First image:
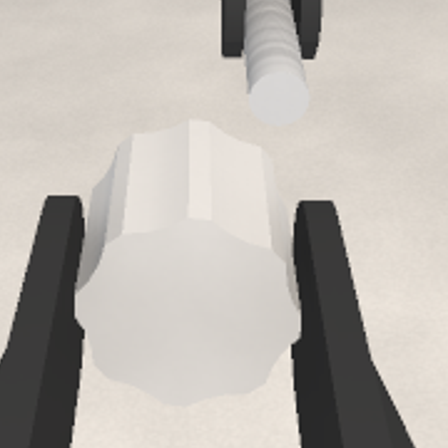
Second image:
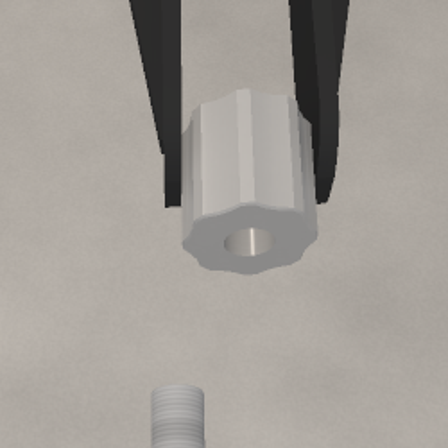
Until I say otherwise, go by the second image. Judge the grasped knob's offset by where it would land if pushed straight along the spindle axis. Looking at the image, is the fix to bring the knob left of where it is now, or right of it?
The fix is to bring it left.
